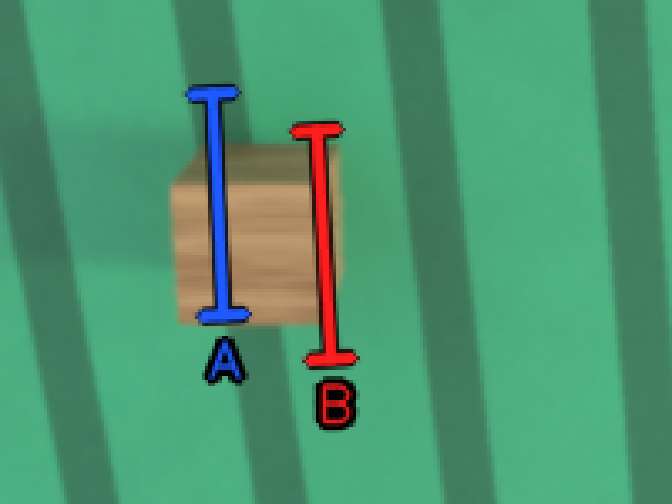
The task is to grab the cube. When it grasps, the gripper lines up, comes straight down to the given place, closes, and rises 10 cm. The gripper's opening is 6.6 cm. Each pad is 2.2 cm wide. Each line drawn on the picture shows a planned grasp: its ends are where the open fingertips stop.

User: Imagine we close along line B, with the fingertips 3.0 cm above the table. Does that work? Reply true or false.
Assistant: true
